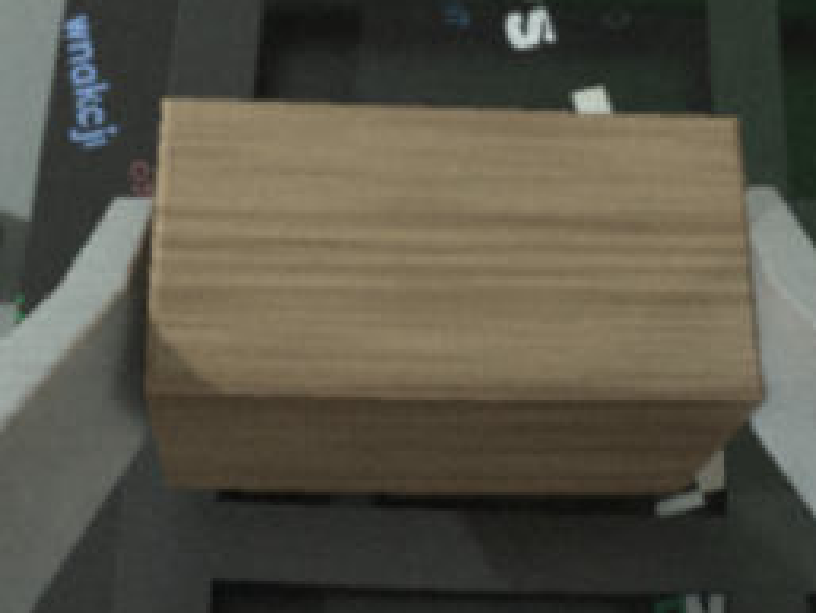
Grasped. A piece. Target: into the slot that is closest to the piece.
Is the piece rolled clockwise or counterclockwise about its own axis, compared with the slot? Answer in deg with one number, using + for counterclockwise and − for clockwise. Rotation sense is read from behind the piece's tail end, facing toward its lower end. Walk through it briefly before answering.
Across its lower end, its midline runs from x=181, y=363 to x=661, y=372
Matched to the slot, that would run from x=182, y=352 to x=662, y=383
So it's rolled about 3° counterclockwise
Answer: 3
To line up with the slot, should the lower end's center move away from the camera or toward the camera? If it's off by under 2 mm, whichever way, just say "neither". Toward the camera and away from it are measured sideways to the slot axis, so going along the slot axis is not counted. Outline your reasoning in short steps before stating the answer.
Lower end at x=424, y=369, slot at x=475, y=382
Gap along the axis ≈ 4.4 mm
Pushed straight in, it lands at x=425, y=380
Its miss has a component of 2.6 px away from the camera
Scale that way ≈ 7.92 px/mm
Offset = 2.6 / 7.92 = 0.3 mm
Answer: neither
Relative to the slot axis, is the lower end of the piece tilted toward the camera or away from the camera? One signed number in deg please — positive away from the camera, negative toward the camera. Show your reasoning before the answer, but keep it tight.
If it were straight, the piece would be seen about 18° from end-on
It's seen about 19° from end-on
Its tail end leans 19 - 18 = 1° away from the camera, so its lower end points toward the camera
Answer: -1
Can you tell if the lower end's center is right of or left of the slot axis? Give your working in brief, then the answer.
Lower end at x=424, y=369, slot at x=475, y=382
Gap along the axis ≈ 4.4 mm
Pushed straight in, it lands at x=425, y=380
Its miss has a component of 50.4 px left
Scale that way ≈ 8.34 px/mm
Offset = 50.4 / 8.34 = 6.0 mm
Answer: left
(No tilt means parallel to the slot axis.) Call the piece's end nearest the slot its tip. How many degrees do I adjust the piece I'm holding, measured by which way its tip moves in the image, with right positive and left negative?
6°
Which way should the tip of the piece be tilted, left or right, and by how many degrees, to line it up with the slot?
Right, 6 degrees
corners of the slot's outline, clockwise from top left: x=237, y=252, x=720, y=265, x=727, y=515, x=216, y=501
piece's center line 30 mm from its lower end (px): x=450, y=275
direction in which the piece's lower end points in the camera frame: [-0.11, 0.46, 0.88]
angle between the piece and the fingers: 50 degrees
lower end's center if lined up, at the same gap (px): x=476, y=371
